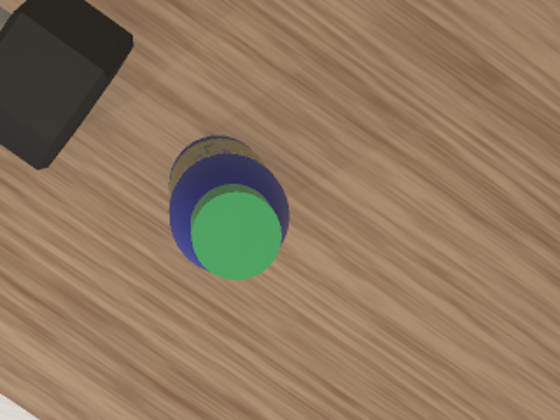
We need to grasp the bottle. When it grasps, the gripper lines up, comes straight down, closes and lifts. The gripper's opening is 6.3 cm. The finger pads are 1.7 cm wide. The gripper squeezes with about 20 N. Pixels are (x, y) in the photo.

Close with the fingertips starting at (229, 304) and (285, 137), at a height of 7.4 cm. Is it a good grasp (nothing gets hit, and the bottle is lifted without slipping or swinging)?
Yes
